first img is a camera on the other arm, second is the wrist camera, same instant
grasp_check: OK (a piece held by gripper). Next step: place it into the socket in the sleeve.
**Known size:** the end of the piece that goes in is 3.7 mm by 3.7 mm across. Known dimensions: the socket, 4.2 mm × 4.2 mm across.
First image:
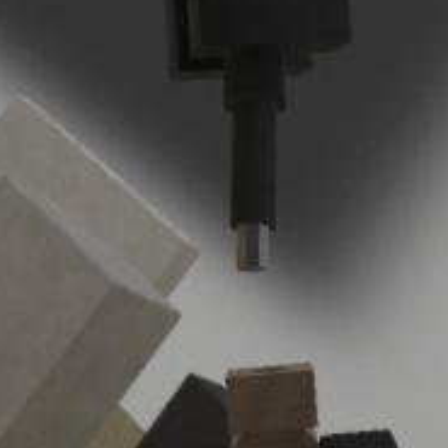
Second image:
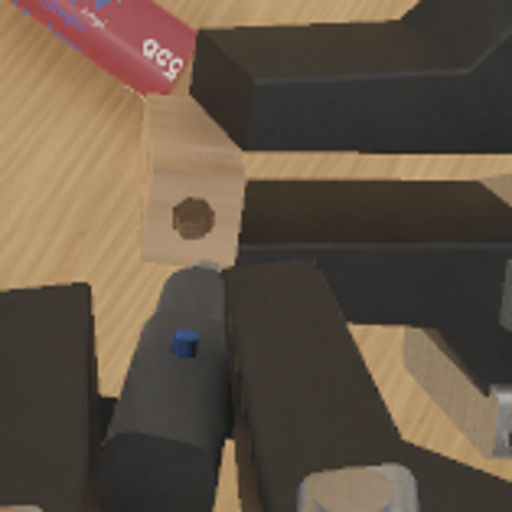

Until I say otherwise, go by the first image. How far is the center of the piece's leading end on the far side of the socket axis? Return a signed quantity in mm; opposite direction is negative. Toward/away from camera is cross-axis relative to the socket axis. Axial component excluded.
-1
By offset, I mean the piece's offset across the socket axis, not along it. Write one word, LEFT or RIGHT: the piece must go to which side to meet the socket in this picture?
RIGHT
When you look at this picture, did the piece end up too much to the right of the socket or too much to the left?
left
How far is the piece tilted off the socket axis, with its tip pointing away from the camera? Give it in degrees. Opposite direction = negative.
-9.6
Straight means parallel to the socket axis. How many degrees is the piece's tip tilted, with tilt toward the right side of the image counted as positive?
-4.7°
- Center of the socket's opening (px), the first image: (269, 369)
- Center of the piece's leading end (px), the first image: (252, 269)
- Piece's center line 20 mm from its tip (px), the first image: (254, 100)
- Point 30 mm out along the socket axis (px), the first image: (251, 102)
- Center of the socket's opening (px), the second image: (193, 219)
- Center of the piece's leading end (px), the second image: (206, 280)
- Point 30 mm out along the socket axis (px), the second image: (214, 369)
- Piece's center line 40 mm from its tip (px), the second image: (157, 478)
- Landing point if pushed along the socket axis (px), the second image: (199, 231)
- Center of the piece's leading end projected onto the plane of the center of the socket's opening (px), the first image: (259, 371)
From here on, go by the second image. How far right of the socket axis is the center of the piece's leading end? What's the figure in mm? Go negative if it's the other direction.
0
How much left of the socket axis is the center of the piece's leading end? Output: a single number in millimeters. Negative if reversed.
0
